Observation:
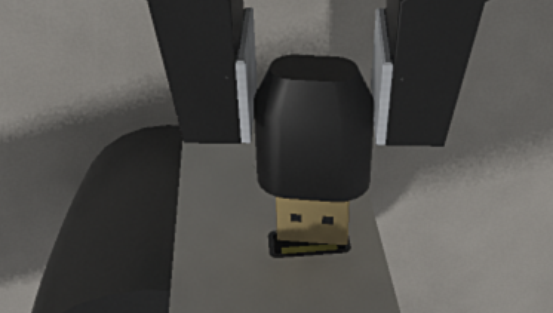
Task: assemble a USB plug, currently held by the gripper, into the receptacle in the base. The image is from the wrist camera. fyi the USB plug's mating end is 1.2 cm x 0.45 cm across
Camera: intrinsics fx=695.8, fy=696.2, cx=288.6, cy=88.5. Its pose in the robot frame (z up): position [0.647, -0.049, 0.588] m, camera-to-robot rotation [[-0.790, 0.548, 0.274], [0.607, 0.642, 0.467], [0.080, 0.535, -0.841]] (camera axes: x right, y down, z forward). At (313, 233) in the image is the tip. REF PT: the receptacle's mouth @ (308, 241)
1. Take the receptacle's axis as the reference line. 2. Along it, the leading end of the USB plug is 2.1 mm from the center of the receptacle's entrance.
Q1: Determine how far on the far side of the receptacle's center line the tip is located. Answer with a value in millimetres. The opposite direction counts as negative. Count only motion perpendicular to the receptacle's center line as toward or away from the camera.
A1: -0.3
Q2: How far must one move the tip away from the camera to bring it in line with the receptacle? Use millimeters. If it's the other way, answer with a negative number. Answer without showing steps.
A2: 0.3
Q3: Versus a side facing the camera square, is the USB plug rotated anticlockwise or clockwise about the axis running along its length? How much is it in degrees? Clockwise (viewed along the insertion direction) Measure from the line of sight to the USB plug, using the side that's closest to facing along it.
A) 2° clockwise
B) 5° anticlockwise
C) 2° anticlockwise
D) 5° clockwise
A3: D
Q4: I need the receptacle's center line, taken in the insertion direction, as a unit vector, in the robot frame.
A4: [0.59, 0.81, 0.00]
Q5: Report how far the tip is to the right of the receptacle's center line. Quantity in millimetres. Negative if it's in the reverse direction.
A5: 0.7
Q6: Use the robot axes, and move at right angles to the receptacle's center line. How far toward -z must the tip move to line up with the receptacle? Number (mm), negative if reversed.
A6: 0.3
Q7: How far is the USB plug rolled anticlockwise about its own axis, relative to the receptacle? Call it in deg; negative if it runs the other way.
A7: -12
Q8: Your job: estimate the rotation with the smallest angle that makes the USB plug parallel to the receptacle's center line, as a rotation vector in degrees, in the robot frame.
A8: [1, -1, 0]
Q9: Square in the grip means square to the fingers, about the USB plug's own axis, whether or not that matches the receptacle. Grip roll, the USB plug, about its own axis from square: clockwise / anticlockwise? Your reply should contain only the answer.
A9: Clockwise
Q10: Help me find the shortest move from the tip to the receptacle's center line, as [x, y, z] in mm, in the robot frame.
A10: [0.6, -0.4, -0.3]
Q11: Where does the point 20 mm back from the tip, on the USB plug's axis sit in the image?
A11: (313, 142)
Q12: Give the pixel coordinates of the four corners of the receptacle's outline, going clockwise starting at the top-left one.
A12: (272, 234), (342, 229), (346, 249), (274, 254)
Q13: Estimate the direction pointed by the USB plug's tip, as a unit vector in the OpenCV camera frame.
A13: [0.02, 0.83, 0.56]
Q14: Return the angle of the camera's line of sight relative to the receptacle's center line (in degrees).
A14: 45
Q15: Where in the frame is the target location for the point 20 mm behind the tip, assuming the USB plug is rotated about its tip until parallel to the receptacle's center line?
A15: (312, 140)
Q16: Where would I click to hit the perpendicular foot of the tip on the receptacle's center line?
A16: (308, 232)
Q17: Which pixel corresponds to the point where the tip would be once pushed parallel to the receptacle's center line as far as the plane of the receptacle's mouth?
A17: (313, 242)
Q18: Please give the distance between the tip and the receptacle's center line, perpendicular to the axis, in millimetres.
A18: 0.8
